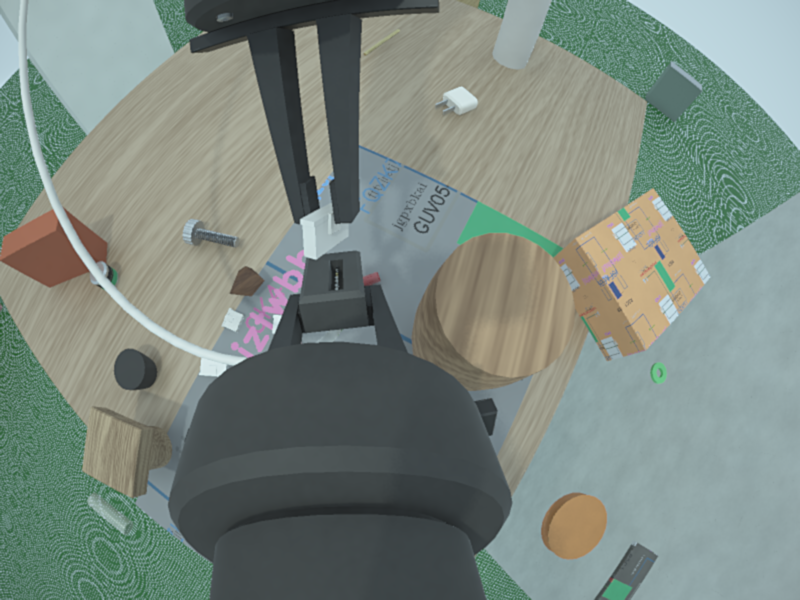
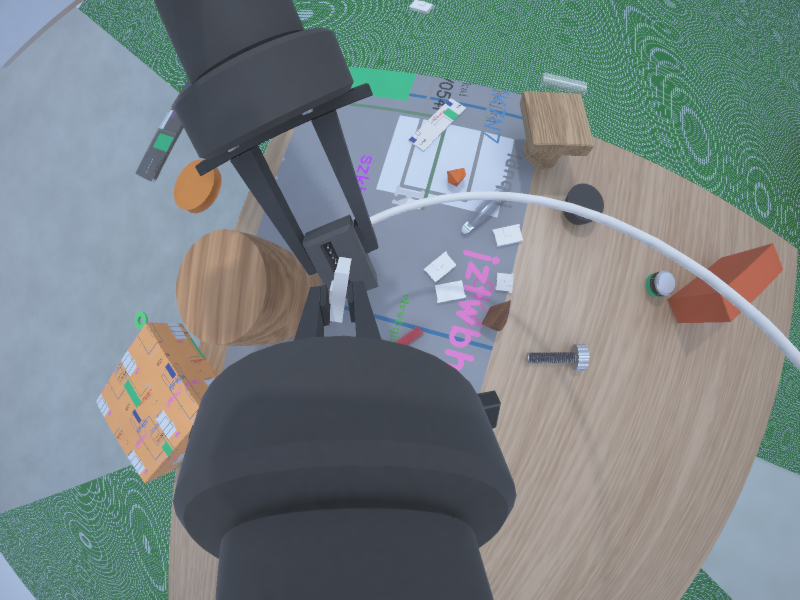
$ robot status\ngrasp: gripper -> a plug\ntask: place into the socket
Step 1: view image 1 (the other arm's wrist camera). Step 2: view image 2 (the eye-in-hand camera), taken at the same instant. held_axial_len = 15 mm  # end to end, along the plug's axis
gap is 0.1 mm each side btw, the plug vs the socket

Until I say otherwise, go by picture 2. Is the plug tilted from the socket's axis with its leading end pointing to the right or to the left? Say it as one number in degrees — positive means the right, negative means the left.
+5
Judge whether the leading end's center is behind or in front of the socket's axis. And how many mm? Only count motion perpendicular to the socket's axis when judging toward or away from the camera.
Behind, 2.4 mm
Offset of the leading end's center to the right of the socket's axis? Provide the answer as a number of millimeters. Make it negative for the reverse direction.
+3.6
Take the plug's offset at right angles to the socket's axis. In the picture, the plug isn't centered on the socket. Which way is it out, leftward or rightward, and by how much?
Rightward, 3.6 mm
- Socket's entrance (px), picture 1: (336, 273)
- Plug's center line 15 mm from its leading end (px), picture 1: (326, 210)
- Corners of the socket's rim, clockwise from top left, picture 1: (329, 260), (342, 259), (343, 289), (328, 291)
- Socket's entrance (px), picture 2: (335, 264)
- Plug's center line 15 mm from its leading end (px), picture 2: (338, 298)
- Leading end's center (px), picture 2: (342, 280)
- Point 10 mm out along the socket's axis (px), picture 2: (334, 274)
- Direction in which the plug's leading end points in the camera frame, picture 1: [-0.07, 0.83, 0.55]
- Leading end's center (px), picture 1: (327, 246)
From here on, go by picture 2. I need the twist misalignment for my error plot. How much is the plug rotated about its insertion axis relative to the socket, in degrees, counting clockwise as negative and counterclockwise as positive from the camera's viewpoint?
-31°
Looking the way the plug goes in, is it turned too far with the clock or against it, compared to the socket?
With it
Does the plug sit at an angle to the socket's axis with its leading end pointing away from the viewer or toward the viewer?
Toward
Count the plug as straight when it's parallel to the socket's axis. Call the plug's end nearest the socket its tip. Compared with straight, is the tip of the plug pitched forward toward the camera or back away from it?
The tip is pitched forward toward the camera.
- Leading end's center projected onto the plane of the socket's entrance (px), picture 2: (342, 269)
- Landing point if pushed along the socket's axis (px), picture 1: (331, 269)
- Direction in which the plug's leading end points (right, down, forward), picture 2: [-0.03, -0.56, 0.83]
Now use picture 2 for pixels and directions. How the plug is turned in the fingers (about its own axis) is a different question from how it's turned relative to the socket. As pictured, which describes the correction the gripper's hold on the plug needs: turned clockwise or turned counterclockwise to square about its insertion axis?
It needs to be turned counterclockwise.
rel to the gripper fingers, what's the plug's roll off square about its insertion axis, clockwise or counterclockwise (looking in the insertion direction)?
clockwise
